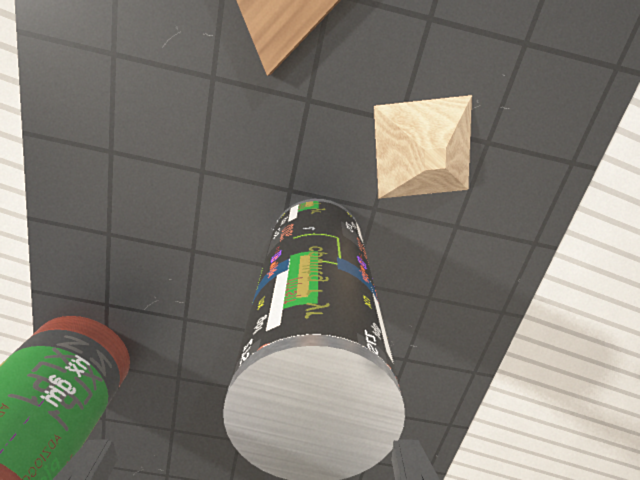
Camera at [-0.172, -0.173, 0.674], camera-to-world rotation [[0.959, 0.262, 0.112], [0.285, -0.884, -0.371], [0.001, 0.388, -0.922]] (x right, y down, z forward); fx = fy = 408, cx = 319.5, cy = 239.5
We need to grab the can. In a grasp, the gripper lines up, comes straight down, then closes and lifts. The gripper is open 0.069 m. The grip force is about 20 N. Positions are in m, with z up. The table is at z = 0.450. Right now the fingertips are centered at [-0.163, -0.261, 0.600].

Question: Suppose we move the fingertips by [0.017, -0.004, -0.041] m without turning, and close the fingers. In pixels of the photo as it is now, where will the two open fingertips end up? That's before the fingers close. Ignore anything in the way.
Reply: [216, 367] and [413, 367]

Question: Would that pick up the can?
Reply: Yes.

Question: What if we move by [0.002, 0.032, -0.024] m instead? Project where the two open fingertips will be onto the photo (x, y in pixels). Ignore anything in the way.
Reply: [176, 296] and [425, 296]

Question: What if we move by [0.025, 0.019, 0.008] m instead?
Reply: [221, 443] and [531, 443]

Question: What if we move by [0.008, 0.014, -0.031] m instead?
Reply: [192, 336] and [415, 336]
